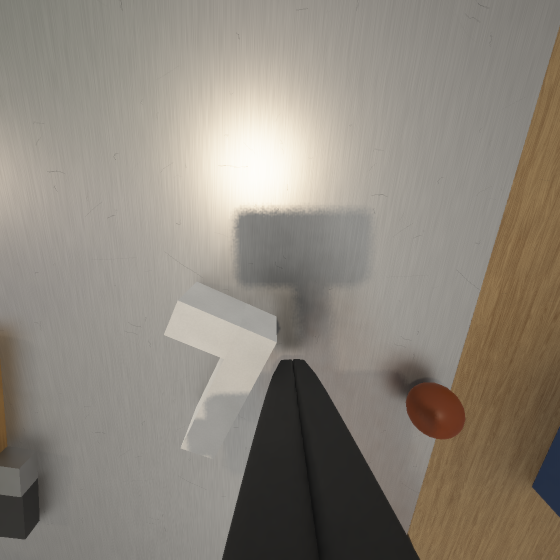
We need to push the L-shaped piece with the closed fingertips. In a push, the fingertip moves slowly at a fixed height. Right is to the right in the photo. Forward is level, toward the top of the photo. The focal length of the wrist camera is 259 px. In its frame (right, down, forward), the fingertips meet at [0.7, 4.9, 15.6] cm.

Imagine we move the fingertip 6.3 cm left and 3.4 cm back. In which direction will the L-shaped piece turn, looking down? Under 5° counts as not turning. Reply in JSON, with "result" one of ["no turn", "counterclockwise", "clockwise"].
{"result": "clockwise"}

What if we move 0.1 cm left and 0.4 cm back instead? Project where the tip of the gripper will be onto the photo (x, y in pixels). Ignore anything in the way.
[289, 368]

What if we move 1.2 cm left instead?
[272, 362]
